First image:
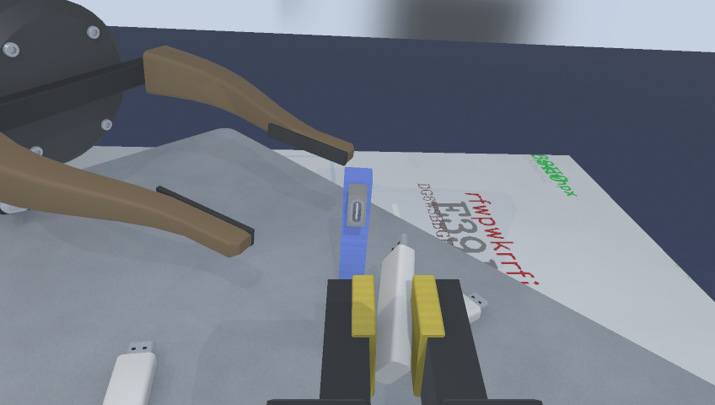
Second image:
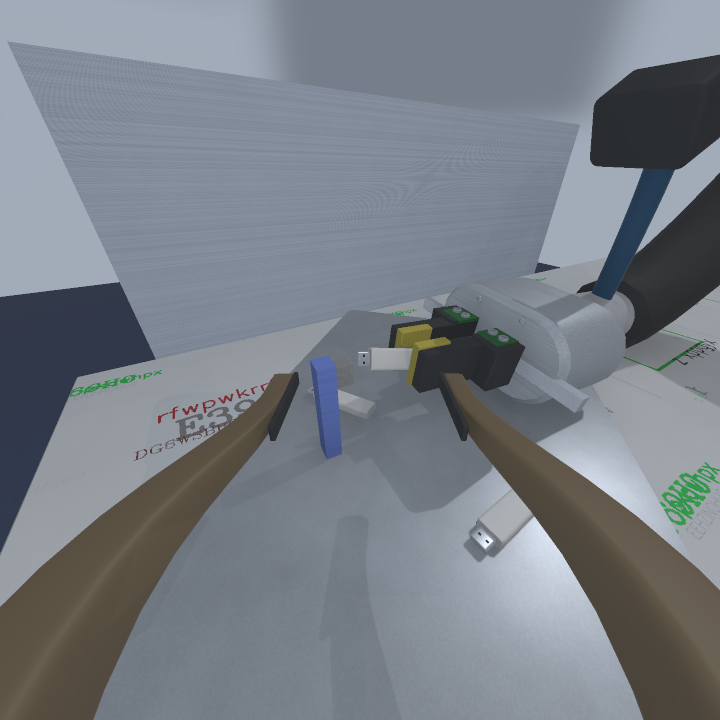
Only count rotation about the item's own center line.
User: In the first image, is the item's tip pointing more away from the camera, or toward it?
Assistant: Away
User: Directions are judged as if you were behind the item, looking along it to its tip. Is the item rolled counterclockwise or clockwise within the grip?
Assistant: Clockwise
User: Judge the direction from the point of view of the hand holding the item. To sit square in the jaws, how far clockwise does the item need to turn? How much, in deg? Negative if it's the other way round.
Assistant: -29
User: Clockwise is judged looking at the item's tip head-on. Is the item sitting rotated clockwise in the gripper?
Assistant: No
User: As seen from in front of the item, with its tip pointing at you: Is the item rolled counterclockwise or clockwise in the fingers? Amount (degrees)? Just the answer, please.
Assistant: Counterclockwise, 29°
